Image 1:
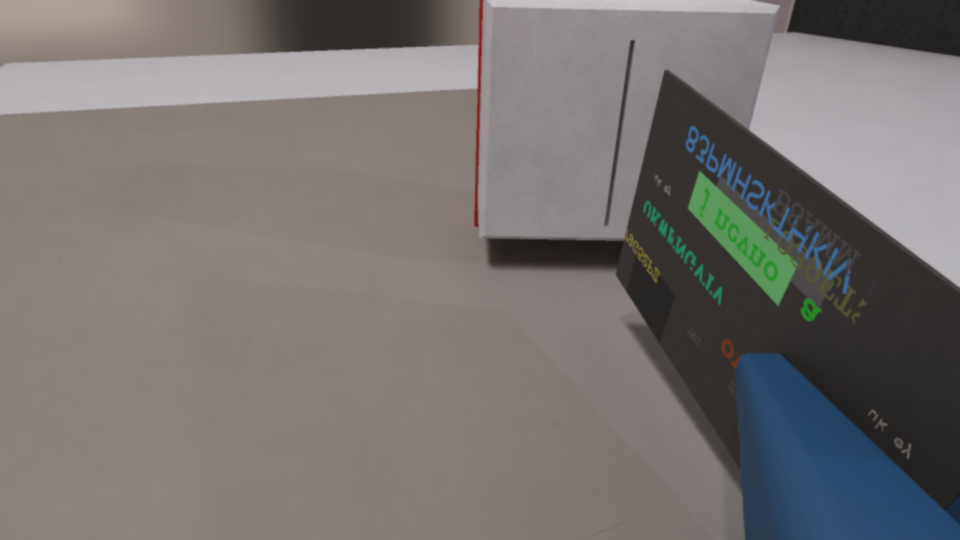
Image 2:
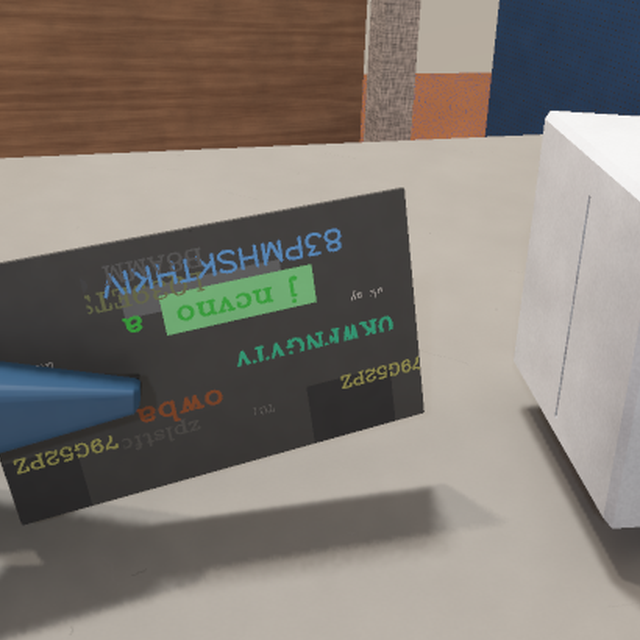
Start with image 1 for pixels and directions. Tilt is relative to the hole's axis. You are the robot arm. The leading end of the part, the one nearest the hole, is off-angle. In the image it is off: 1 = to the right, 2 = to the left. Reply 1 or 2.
2
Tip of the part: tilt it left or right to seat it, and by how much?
Right by 12°
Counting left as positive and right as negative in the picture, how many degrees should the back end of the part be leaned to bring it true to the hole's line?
12°
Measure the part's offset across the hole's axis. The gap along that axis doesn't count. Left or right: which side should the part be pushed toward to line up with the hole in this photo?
right
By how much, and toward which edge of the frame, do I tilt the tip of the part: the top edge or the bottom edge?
9° toward the bottom edge
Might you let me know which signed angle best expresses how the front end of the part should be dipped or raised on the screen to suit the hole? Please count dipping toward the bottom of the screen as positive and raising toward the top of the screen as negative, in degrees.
+9°
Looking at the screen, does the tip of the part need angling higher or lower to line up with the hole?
Lower
